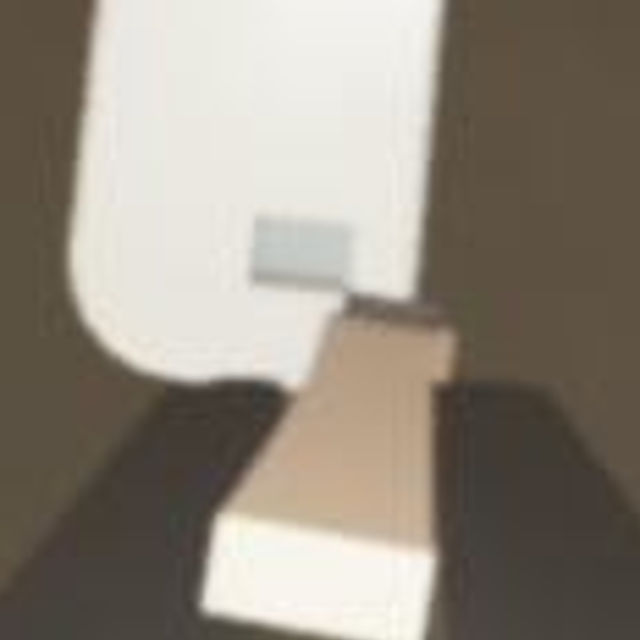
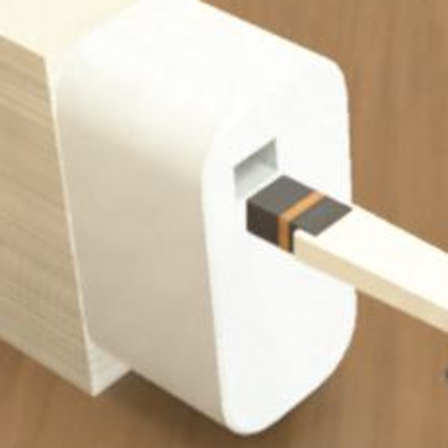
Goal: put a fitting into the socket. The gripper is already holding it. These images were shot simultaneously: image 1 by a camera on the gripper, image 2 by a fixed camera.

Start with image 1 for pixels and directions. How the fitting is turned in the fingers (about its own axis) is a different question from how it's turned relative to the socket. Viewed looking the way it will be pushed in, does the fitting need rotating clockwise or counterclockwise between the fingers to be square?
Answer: counterclockwise

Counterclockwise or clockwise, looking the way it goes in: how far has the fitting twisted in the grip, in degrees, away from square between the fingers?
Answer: clockwise, 9 degrees

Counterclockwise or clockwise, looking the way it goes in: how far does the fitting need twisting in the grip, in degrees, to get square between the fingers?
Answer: counterclockwise, 9 degrees

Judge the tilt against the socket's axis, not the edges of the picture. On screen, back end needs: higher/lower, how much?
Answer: Lower, 2°

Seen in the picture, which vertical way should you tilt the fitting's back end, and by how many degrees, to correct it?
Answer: Down, 2°

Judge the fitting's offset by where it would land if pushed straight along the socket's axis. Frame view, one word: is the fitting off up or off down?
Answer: down

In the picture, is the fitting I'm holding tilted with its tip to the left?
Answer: No

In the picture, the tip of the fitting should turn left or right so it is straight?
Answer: left

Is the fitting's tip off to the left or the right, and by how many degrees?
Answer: The right, 2°

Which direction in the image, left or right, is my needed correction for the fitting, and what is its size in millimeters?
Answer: Left, 8.6 mm
